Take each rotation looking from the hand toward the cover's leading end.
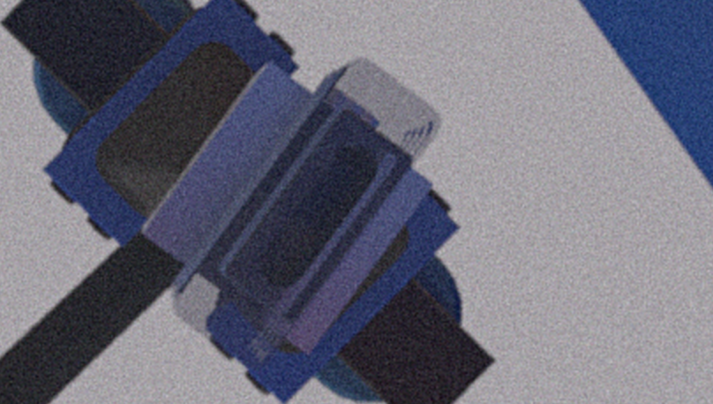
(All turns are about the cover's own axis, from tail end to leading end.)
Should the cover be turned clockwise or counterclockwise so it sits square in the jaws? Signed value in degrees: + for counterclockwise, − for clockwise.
8
